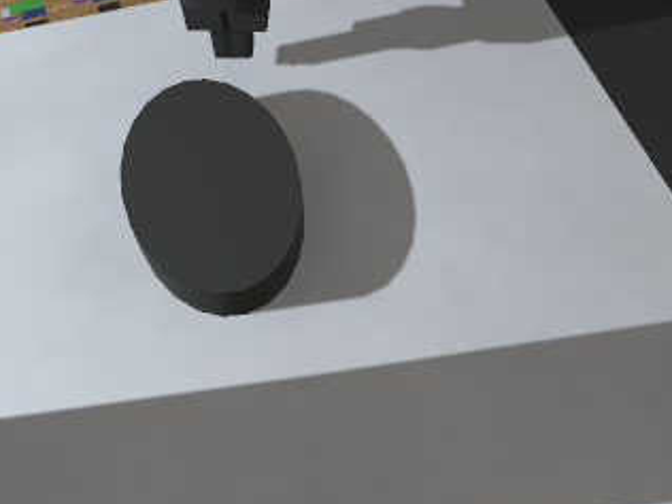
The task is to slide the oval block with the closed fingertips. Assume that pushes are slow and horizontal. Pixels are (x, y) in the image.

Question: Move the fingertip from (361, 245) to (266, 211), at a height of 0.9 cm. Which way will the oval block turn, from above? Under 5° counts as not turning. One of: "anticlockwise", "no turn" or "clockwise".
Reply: no turn
